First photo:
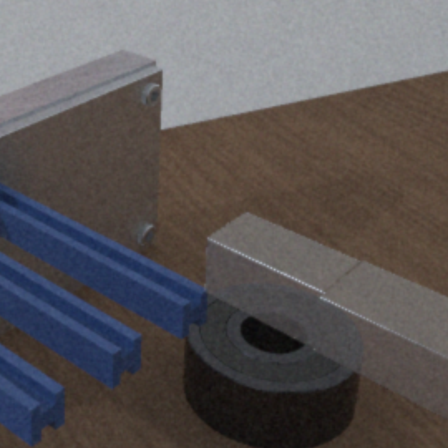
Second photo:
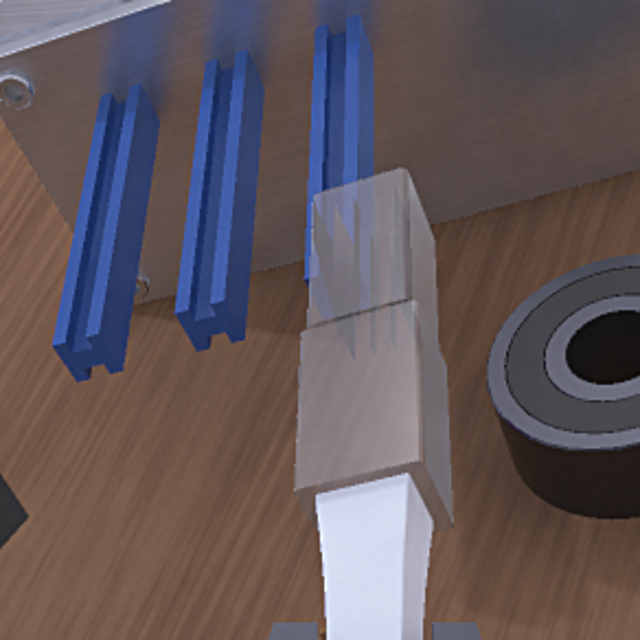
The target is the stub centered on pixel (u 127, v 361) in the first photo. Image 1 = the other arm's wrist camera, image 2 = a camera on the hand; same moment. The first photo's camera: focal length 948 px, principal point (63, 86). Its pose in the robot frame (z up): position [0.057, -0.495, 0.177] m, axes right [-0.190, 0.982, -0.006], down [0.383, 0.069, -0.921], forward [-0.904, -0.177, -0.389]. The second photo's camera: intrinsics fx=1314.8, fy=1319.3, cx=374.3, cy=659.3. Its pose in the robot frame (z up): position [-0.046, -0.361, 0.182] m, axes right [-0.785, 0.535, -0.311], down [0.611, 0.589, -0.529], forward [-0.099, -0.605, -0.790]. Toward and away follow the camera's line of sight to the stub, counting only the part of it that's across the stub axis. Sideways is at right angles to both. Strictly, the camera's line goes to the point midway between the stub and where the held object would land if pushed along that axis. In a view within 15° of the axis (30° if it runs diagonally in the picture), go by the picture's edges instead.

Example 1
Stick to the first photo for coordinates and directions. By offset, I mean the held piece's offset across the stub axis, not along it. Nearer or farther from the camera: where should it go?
nearer

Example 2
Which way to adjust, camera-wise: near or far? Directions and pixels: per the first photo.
Near.

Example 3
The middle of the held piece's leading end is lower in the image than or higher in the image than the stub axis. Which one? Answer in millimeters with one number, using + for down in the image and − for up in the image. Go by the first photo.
-25.5

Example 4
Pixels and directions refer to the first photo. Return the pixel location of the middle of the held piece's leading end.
(225, 251)

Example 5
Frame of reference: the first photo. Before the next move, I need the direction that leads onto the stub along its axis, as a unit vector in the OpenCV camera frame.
[-0.70, -0.27, 0.66]

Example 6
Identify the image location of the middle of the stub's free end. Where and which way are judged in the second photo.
(210, 326)

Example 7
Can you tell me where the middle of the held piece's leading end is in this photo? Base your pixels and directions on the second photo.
(374, 219)

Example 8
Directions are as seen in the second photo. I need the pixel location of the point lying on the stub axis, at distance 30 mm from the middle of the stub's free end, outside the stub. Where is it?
(193, 492)

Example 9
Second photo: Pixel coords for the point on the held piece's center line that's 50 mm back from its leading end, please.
(374, 526)

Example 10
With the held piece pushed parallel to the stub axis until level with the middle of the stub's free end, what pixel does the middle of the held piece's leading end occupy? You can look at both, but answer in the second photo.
(374, 218)

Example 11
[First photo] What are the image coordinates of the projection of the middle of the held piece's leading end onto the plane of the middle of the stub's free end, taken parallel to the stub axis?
(225, 251)
